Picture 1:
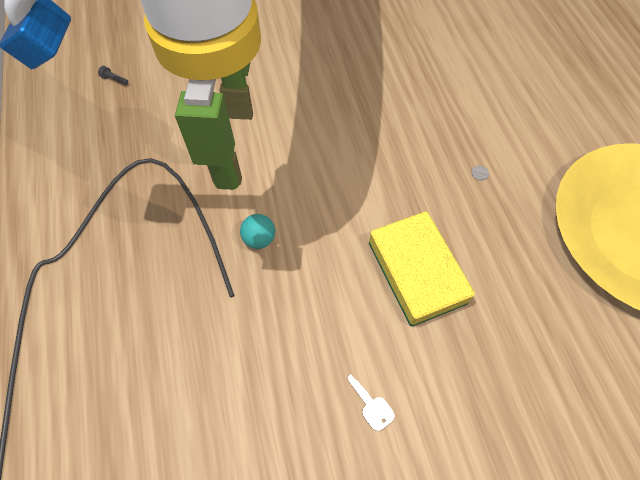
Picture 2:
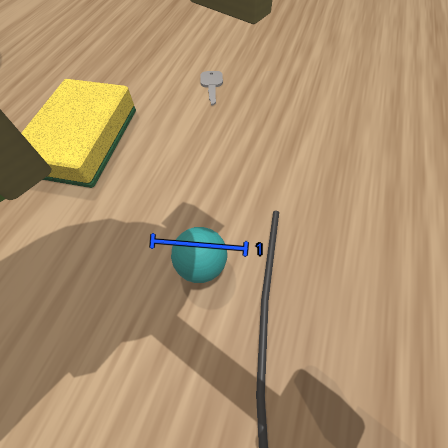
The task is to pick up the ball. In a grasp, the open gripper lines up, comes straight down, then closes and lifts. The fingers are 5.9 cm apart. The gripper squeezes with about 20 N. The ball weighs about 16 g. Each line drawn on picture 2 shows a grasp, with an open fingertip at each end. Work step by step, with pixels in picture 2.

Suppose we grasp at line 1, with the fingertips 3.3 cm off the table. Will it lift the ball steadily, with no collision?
Open fingertips: [152, 240] and [245, 248]
Way in: clear.
The fingers overlap it by 0.5 cm from their tips.
They meet a corner or a slope.
That's too steep for friction to hold.
Answer: No
